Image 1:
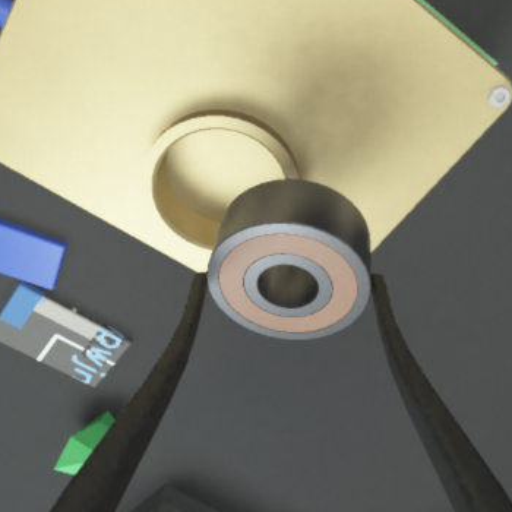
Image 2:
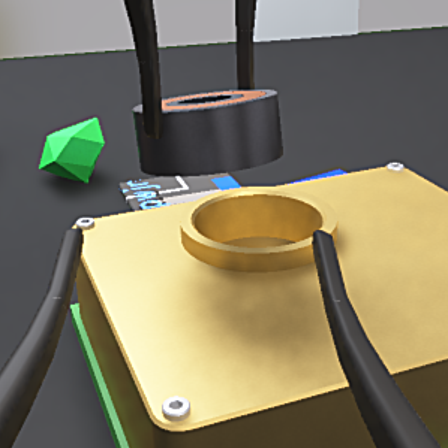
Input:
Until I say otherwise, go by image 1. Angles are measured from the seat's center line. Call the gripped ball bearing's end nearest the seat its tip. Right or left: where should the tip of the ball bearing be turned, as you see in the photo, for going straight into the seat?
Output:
left

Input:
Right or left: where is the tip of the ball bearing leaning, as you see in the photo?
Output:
right

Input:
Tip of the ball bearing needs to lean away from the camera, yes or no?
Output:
Yes

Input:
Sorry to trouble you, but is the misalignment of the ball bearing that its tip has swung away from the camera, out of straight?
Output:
No

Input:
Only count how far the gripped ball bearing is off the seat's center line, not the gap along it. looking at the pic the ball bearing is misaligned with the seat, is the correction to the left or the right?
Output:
to the left
